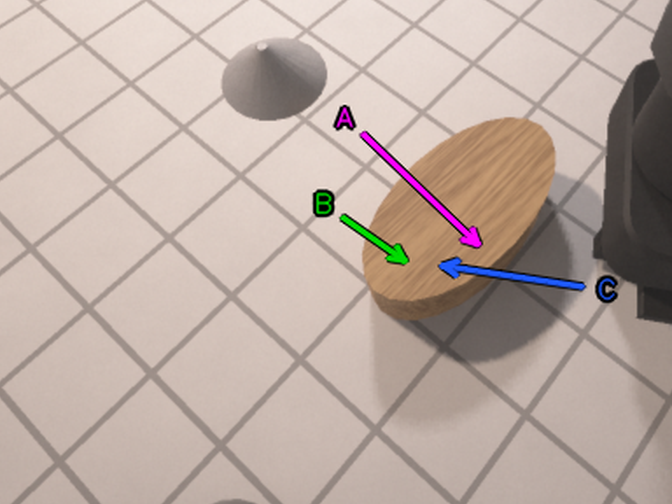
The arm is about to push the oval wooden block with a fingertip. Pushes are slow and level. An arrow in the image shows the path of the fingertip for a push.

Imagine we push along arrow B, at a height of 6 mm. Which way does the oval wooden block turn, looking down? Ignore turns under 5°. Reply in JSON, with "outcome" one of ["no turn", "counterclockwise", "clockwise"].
{"outcome": "counterclockwise"}
